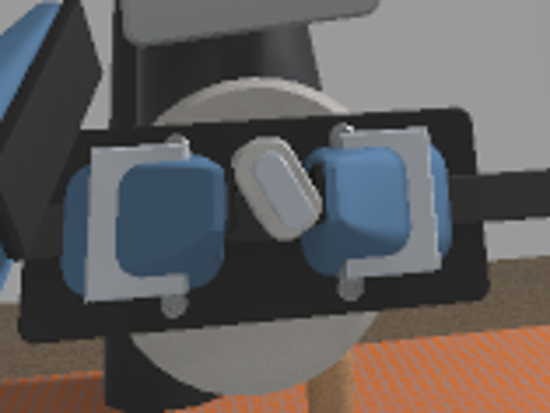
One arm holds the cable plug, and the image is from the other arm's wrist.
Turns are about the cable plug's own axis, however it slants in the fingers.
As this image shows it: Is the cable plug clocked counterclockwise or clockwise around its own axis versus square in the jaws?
counterclockwise
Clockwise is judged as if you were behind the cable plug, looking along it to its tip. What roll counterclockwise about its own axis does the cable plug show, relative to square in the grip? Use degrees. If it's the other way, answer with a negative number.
-30.1
